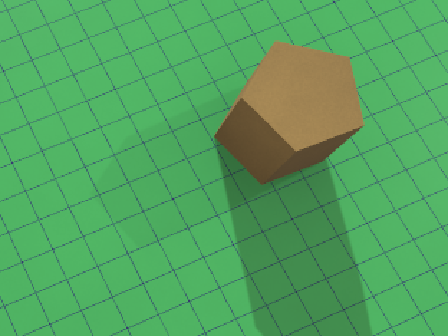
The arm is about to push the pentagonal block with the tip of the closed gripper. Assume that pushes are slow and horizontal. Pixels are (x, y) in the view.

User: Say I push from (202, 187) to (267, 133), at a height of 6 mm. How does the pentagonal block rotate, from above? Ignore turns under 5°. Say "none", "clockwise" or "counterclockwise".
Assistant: none
